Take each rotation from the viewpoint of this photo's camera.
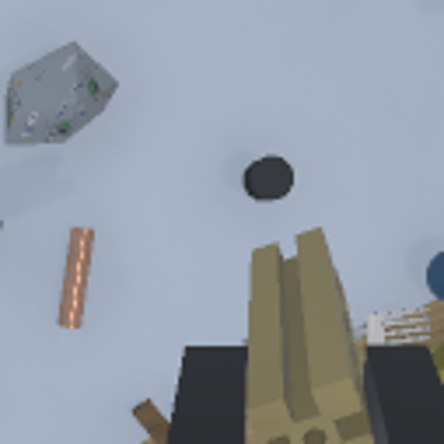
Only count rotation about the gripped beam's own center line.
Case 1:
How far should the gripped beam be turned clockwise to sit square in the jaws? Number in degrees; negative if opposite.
20
